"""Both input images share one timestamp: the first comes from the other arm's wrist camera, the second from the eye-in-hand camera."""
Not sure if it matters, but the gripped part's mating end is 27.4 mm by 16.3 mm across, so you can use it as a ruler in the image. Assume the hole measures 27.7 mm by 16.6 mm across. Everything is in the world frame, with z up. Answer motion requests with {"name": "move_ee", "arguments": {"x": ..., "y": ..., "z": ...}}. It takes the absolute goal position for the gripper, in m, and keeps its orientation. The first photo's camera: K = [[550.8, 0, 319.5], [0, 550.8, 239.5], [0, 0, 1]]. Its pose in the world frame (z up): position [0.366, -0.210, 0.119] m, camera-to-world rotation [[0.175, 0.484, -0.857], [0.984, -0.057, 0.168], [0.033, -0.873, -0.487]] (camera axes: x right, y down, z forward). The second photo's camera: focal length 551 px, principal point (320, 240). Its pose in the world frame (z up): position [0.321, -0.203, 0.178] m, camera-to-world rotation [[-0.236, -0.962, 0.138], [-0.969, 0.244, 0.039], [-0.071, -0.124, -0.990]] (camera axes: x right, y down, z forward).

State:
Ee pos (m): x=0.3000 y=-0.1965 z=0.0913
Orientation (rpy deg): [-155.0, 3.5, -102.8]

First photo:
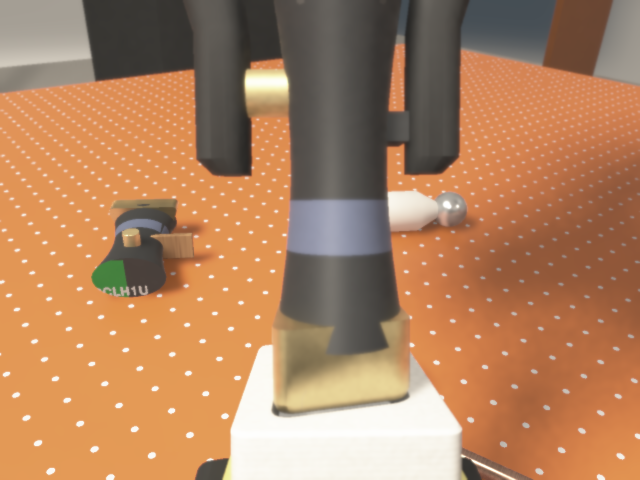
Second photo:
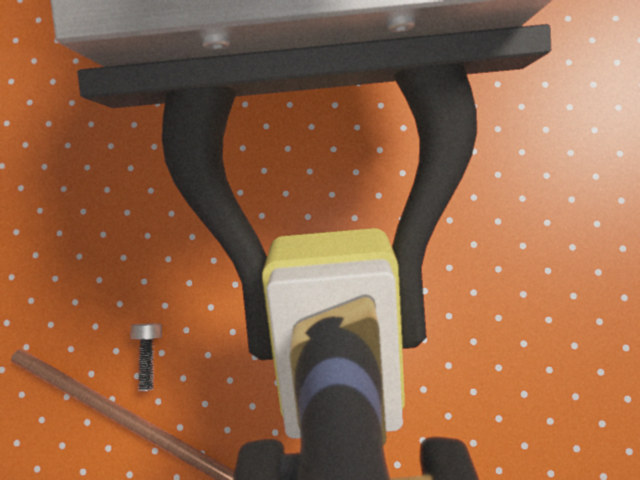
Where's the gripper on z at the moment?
0.0913 m

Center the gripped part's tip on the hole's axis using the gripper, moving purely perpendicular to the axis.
{"name": "move_ee", "arguments": {"x": 0.2999, "y": -0.1966, "z": 0.0913}}
